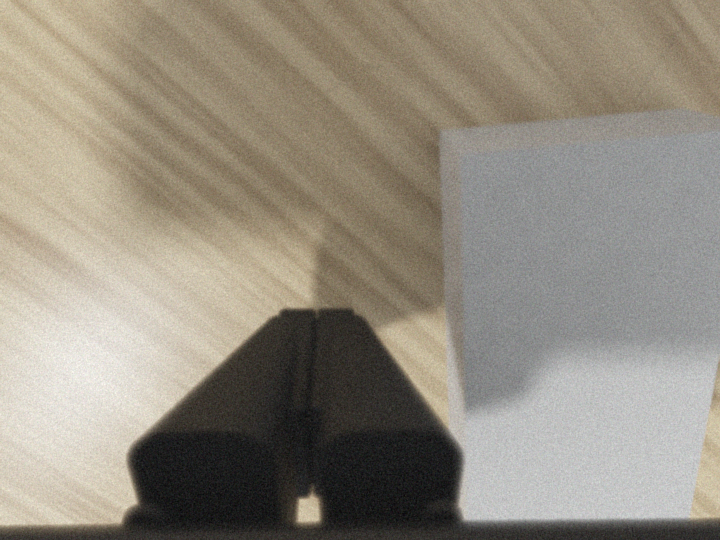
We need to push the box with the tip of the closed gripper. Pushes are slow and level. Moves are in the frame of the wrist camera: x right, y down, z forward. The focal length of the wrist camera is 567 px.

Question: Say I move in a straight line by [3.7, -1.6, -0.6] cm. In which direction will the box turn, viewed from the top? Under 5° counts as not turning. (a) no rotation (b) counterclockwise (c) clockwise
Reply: c

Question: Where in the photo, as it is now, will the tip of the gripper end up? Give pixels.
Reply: [511, 272]

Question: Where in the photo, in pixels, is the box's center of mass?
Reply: [569, 336]
